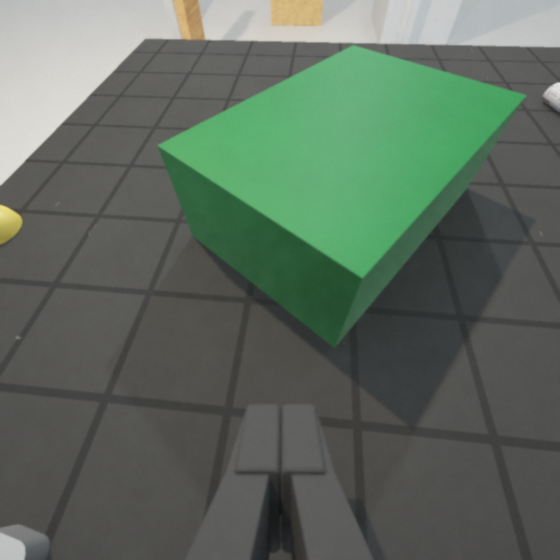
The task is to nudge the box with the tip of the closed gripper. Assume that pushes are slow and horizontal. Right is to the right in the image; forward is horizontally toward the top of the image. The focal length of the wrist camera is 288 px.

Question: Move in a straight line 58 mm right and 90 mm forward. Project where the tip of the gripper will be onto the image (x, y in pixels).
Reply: [397, 232]

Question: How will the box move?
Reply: It slides, and turns counterclockwise by about 20° (seen from above).
